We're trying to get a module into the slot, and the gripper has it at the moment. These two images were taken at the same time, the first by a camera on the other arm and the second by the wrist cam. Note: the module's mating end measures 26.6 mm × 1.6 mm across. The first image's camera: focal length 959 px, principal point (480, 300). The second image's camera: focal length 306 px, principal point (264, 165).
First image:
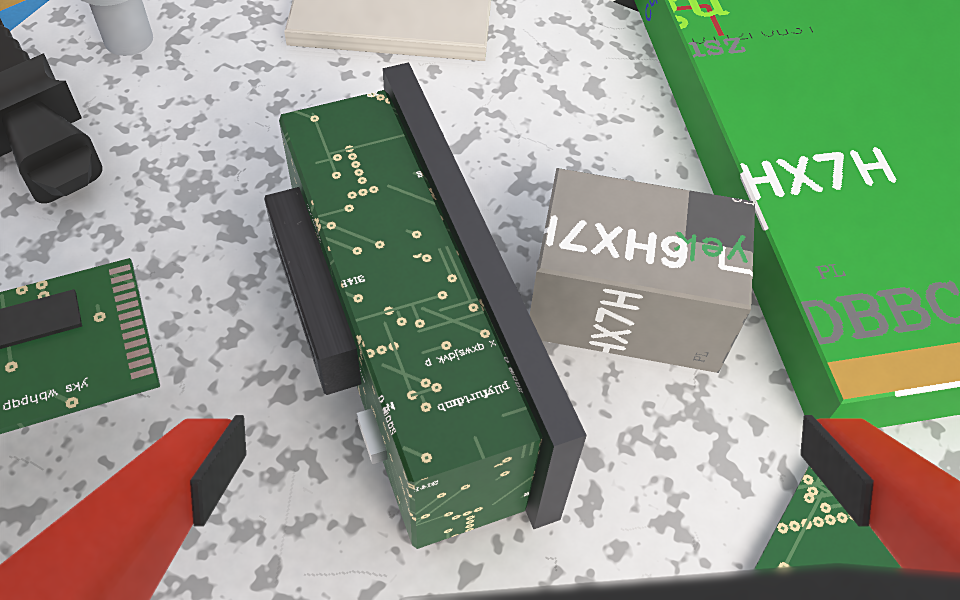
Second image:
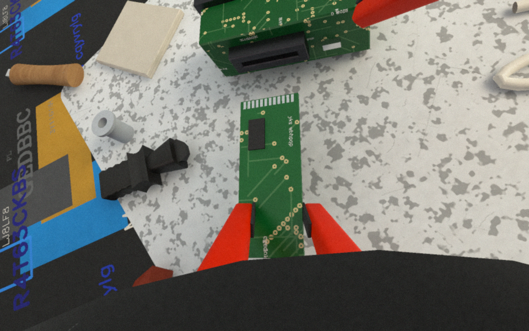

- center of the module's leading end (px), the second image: (269, 98)
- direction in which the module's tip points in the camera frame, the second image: [0.00, -0.96, 0.28]
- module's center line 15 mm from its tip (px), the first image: (54, 345)
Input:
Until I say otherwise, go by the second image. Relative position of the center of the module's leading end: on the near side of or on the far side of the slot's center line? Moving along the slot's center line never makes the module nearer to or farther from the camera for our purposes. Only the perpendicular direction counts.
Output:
near side
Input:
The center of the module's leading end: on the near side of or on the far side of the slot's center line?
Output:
near side
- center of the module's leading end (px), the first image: (145, 319)
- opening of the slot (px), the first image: (293, 293)
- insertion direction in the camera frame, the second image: [0.00, -0.96, 0.28]
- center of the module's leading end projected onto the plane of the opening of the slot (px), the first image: (291, 279)
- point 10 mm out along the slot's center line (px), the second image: (269, 77)
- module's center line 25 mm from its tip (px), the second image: (269, 151)
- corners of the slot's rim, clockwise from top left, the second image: (240, 63), (296, 51), (298, 56), (243, 67)
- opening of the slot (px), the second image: (269, 59)
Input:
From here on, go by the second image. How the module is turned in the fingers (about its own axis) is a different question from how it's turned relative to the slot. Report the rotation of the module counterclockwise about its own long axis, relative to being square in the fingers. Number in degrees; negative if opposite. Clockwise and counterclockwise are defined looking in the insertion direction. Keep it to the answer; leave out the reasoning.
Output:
19
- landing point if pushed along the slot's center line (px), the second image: (268, 48)
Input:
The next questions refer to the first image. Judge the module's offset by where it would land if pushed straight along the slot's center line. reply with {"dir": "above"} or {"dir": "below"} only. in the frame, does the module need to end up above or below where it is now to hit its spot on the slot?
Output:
{"dir": "below"}
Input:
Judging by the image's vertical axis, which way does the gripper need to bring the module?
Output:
Down
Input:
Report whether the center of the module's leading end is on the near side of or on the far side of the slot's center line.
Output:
near side
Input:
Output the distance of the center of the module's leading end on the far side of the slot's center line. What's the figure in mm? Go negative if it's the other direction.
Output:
-8.0
